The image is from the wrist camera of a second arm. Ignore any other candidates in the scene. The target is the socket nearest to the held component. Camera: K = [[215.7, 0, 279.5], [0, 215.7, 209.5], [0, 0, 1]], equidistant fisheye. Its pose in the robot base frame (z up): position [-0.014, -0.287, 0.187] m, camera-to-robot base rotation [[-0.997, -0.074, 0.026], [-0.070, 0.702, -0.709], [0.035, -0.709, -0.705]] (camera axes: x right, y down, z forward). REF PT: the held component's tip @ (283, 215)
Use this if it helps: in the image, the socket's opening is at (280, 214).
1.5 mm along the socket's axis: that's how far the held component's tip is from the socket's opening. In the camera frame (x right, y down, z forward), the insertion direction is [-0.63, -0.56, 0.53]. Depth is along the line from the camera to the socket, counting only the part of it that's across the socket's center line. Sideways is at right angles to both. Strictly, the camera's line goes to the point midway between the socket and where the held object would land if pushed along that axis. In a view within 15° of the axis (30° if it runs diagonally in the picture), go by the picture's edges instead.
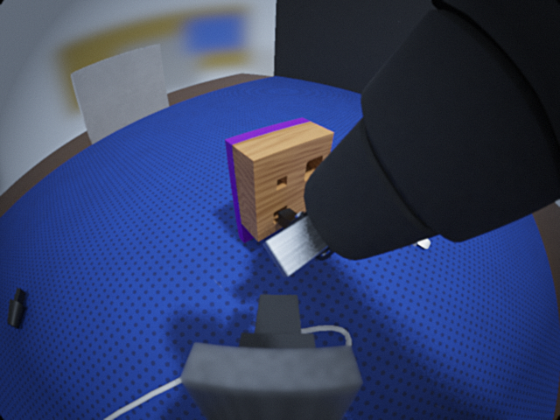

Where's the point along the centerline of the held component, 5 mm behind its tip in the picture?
(287, 218)
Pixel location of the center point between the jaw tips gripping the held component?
(304, 235)
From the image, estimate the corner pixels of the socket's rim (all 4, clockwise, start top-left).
(273, 212), (287, 205), (286, 217), (273, 224)
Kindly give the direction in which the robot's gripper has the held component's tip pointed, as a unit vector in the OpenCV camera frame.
[-0.60, -0.44, 0.67]
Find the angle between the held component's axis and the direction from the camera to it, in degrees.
50 degrees
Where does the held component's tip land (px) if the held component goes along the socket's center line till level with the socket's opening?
(282, 214)
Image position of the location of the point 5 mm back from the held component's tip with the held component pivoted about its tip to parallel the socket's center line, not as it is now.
(287, 219)
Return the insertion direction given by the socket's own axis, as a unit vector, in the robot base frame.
[0.68, -0.73, 0.00]
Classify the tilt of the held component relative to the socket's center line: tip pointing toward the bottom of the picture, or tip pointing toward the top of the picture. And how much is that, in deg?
down, 4 degrees
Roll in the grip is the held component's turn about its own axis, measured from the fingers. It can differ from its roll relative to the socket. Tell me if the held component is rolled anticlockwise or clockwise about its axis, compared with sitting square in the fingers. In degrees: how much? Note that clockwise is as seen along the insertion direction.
Hard to tell from this view: somewhere between 20 degrees clockwise and 11 degrees anticlockwise. I'd look again from closer, or from another side.
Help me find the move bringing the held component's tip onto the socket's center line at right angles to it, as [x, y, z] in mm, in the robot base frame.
[1.7, 1.6, 1.1]
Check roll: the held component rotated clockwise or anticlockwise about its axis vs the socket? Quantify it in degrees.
Hard to tell from this view: somewhere between 12 degrees clockwise and 19 degrees anticlockwise. I'd look again from closer, or from another side.
